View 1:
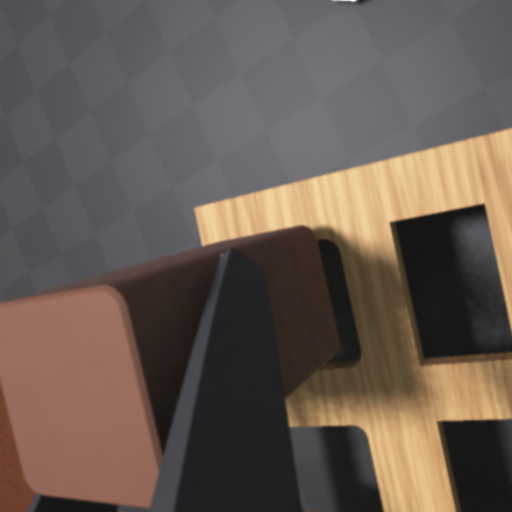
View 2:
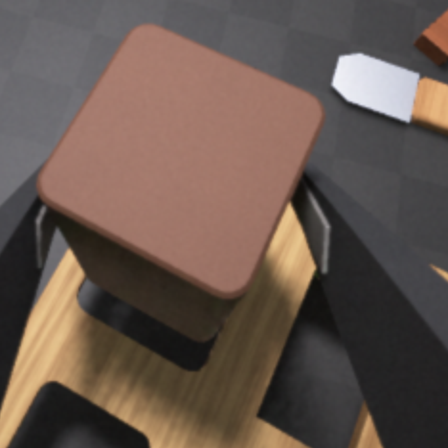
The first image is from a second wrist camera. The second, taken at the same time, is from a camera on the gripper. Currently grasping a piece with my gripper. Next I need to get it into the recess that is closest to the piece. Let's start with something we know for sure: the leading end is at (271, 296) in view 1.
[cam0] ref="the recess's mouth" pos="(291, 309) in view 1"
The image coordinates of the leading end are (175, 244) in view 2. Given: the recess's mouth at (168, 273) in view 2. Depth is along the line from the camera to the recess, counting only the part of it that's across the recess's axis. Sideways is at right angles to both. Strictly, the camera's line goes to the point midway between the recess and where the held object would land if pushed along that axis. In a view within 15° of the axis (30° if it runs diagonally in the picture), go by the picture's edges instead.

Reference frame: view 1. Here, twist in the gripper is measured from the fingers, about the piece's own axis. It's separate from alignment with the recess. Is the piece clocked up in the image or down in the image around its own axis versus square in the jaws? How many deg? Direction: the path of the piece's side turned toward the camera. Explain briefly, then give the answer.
Across its leading end, its midline runs from (258, 236) to (285, 355)
Square in the fingers, that would run from (236, 247) to (308, 347)
So it's rolled about 27° down in the image
Final answer: down, 27 deg
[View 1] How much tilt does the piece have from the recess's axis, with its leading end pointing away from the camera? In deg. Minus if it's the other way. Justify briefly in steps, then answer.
Leading end at (271, 296)
50 mm back along its center line: (175, 345)
If it were straight, that would be at (185, 339)
The difference has a component of 11.9 px away from the camera
At about 3.15 px/mm, that's 11.9 / 3.15 = 3.8 mm
Its rear end leans asin(3.8 / 50) = 4° that way, so its leading end points towards the camera
Final answer: -4
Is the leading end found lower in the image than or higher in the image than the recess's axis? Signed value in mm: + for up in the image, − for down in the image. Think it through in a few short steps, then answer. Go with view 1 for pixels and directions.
Leading end at (271, 296), recess at (291, 309)
Gap along the axis ≈ 8.7 mm
Pushed straight in, it lands at (282, 290)
Its miss has a component of 20.4 px up in the image
Scale that way ≈ 2.88 px/mm
Offset = 20.4 / 2.88 = 7.1 mm
Final answer: +7.1
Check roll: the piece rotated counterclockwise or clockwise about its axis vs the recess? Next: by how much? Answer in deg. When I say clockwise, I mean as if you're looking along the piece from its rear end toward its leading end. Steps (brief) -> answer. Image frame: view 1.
Across its leading end, its midline runs from (258, 236) to (285, 355)
Matched to the recess, that would run from (257, 236) to (285, 355)
So it's rolled about 0°
Final answer: 0 deg
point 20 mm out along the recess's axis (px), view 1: (266, 324)
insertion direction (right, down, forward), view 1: [0.43, -0.10, 0.90]
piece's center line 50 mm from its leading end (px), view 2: (179, 197)
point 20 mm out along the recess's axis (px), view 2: (174, 261)
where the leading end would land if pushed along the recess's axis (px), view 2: (172, 250)
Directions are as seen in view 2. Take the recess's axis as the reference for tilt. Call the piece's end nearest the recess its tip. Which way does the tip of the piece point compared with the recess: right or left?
Right
